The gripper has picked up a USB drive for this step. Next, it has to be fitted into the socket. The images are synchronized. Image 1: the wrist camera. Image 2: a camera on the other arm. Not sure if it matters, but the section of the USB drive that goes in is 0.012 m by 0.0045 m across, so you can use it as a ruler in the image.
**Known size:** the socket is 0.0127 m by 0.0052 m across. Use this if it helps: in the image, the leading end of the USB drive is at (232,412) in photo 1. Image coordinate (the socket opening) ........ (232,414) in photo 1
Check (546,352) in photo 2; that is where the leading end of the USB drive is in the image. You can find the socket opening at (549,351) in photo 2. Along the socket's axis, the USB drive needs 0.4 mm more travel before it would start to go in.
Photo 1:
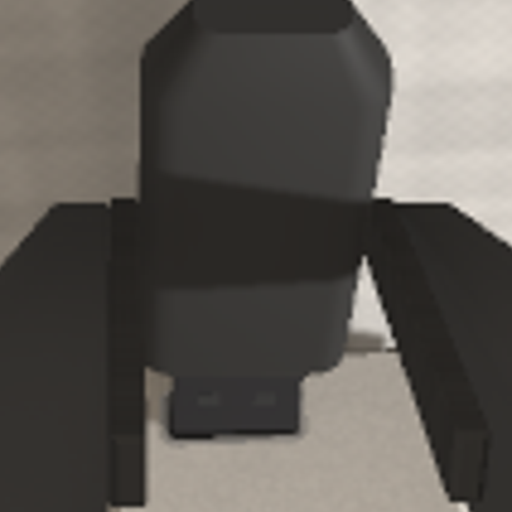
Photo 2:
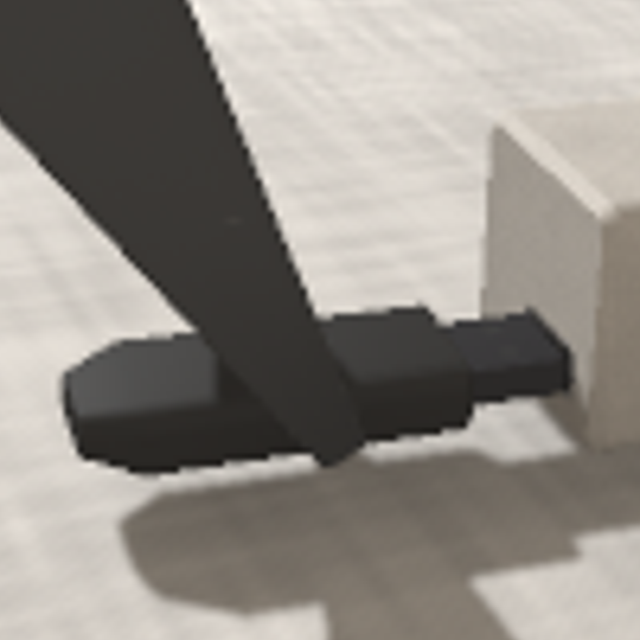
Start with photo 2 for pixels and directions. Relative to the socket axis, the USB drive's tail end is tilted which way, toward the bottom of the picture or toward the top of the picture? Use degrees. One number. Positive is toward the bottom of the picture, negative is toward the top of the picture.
-1

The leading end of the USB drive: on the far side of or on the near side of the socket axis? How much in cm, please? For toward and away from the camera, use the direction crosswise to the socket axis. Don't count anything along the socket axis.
0.00 cm

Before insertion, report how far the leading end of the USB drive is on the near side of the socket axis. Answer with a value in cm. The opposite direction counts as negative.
0.00

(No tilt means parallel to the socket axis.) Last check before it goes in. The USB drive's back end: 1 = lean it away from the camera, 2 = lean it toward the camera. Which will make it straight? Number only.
2

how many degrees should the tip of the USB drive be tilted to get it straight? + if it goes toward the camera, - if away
-2°

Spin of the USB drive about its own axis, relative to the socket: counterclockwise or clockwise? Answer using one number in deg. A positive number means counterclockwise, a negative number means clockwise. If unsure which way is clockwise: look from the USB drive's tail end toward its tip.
-1
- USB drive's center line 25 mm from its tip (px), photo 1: (249,252)
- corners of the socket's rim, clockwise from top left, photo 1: (166,394), (296,389), (300,434), (168,440)
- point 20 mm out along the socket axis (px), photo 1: (238,291)
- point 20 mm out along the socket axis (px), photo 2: (383,375)
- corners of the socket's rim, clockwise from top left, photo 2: (529,307), (573,356), (570,397), (526,347)
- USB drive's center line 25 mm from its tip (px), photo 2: (334,380)
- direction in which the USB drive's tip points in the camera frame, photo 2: [0.91, -0.09, 0.40]
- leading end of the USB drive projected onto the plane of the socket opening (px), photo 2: (549,351)
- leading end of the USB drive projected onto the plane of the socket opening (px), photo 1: (232,414)

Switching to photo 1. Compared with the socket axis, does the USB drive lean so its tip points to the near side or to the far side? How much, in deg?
0°
